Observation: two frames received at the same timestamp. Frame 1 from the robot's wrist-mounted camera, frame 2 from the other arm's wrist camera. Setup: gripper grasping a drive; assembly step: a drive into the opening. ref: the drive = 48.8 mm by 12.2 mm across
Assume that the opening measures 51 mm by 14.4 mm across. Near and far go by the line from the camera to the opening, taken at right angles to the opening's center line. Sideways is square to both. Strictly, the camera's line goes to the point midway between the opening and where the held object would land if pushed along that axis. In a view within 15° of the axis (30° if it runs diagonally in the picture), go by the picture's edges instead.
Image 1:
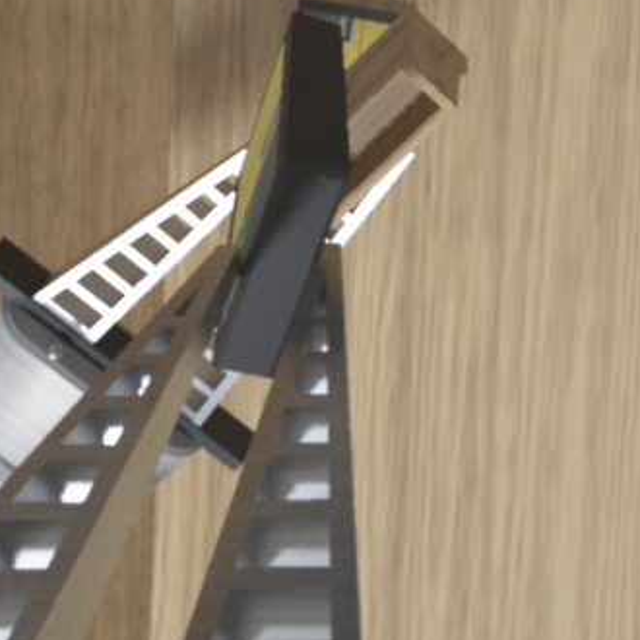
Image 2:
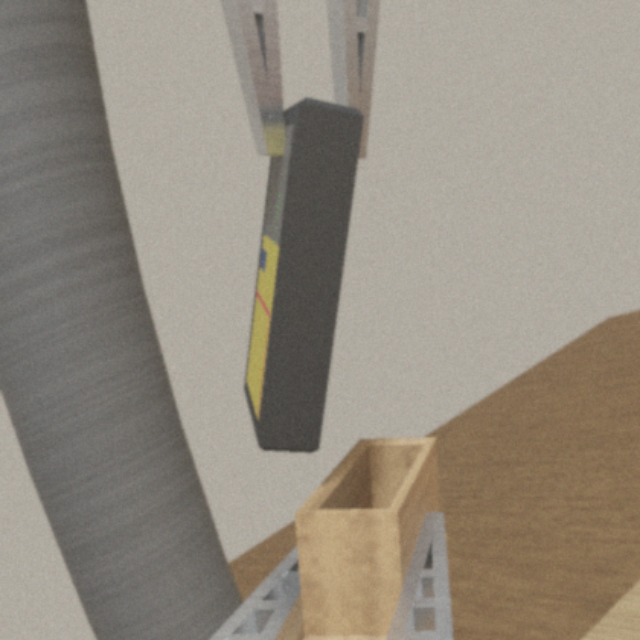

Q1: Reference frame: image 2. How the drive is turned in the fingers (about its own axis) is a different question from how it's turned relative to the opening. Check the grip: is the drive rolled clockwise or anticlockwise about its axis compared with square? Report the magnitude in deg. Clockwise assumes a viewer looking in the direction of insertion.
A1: 23° clockwise
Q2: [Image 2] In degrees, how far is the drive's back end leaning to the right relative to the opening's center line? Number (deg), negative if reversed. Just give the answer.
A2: 11
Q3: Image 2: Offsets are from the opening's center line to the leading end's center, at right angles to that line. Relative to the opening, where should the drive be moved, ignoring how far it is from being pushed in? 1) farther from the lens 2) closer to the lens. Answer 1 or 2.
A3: 2
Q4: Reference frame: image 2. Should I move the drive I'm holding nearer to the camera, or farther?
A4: I should move it nearer.
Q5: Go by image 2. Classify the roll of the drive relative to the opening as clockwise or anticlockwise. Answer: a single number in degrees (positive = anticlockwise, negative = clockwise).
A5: 24
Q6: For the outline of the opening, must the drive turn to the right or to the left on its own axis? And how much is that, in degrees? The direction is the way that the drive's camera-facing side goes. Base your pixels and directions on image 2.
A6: 24° left
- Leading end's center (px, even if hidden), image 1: [287, 103]
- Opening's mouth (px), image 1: [353, 155]
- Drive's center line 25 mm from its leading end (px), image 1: [284, 153]
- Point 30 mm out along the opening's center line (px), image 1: [338, 204]
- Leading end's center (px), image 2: [277, 421]
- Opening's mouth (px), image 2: [376, 469]
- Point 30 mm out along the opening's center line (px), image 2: [368, 342]
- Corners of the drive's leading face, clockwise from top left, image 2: [248, 394], [287, 397], [311, 453], [263, 450]
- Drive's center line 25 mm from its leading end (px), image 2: [290, 316]
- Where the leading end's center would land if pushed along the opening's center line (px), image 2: [280, 467]
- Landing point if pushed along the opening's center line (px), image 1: [295, 88]
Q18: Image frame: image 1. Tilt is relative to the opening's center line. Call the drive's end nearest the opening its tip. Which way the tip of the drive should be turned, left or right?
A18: It should be turned to the right.
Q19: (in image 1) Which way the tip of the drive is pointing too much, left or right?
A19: It points too much to the left.
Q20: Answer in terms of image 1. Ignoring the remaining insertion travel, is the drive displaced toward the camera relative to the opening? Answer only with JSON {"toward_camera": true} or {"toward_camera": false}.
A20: {"toward_camera": true}
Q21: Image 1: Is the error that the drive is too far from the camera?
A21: No
